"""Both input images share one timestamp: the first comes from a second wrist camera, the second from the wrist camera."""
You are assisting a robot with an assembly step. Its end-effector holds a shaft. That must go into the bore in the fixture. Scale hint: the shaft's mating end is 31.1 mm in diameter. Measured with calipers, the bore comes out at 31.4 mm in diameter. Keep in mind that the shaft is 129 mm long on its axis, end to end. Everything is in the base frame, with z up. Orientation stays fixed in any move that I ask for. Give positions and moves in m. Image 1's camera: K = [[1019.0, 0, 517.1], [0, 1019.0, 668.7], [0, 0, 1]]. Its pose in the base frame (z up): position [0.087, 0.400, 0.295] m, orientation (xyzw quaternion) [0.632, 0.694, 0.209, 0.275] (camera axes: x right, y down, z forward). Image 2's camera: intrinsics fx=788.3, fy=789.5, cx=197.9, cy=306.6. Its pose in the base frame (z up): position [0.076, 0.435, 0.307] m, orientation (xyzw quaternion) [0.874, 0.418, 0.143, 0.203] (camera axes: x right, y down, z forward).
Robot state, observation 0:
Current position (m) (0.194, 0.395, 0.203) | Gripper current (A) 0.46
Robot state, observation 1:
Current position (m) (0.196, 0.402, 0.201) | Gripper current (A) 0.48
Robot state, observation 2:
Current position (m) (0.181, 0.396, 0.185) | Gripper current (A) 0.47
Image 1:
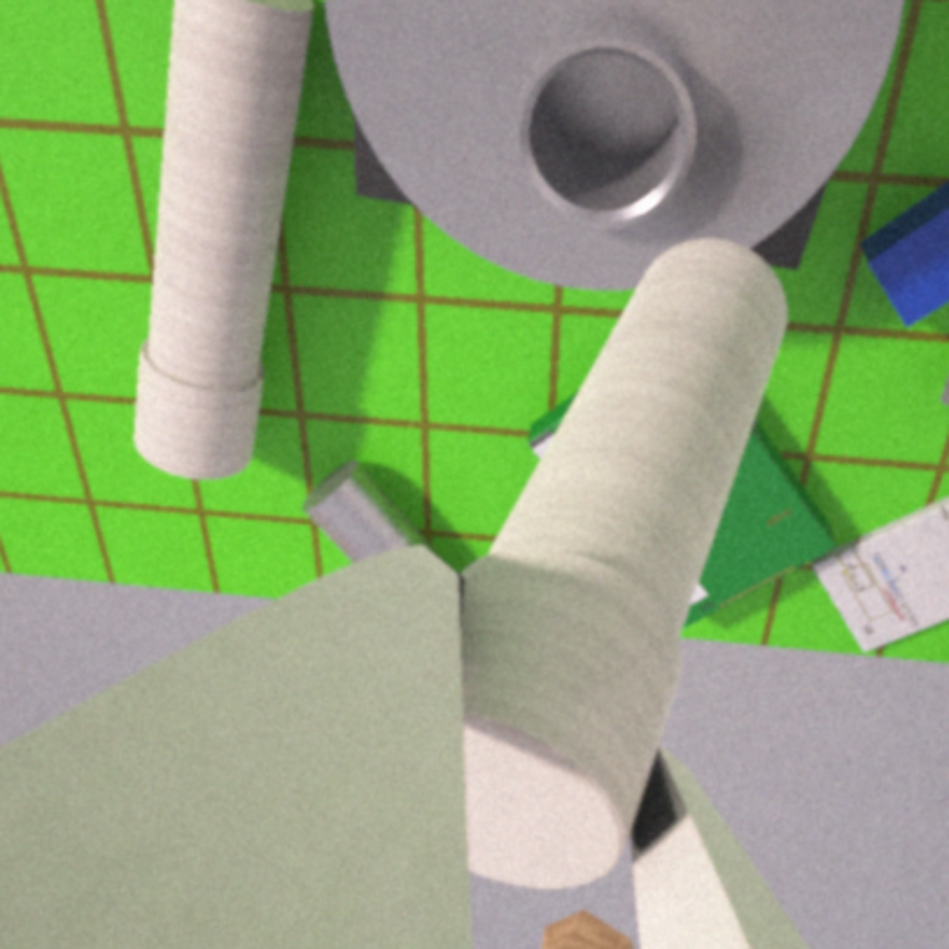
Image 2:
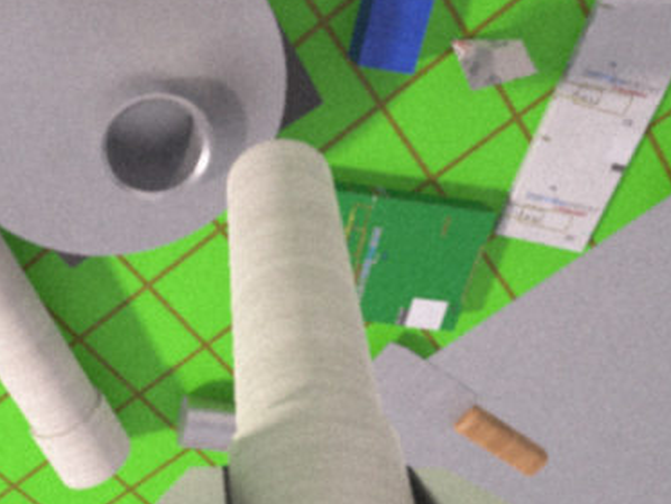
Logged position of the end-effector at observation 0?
(0.194, 0.395, 0.203)
